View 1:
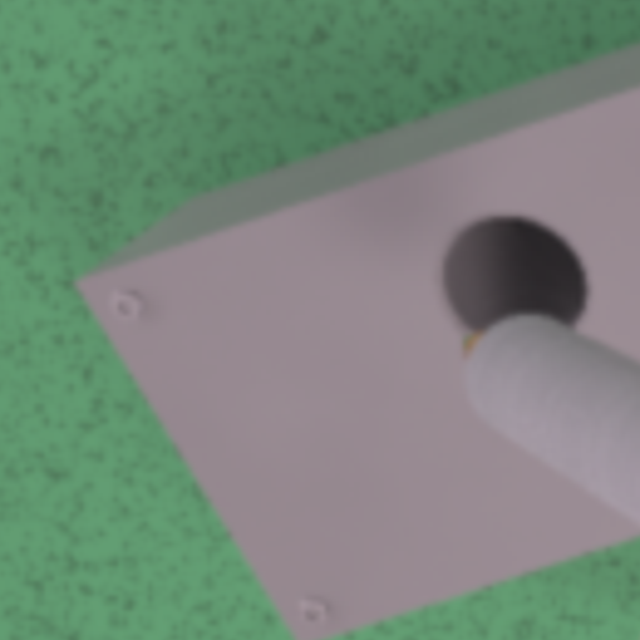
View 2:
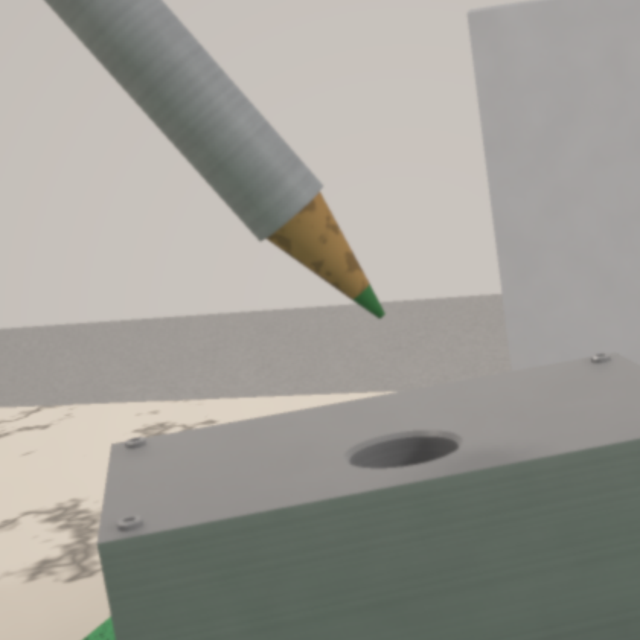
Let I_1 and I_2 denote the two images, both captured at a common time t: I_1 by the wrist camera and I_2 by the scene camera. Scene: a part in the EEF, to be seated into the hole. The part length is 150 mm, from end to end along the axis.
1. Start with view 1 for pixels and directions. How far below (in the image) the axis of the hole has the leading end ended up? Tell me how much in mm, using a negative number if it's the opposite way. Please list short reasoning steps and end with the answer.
Leading end at (468, 341), hole at (513, 285)
Gap along the axis ≈ 26.1 mm
Pushed straight in, it lands at (514, 280)
Its miss has a component of 5.7 px up in the image
Scale that way ≈ 6.44 px/mm
Offset = 5.7 / 6.44 = 0.9 mm
=> -0.9
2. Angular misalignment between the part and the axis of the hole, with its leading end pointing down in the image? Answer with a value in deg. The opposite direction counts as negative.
7
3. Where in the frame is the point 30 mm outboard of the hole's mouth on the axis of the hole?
(460, 358)
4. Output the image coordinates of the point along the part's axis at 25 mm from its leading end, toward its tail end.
(526, 374)
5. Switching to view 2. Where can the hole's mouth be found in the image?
(403, 448)
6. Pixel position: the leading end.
(382, 316)
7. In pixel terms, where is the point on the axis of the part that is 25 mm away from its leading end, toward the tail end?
(293, 215)
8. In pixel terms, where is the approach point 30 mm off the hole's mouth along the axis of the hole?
(381, 294)
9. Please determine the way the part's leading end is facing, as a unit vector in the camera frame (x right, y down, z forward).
[0.65, 0.74, 0.20]
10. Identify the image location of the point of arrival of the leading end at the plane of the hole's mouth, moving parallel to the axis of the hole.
(401, 450)
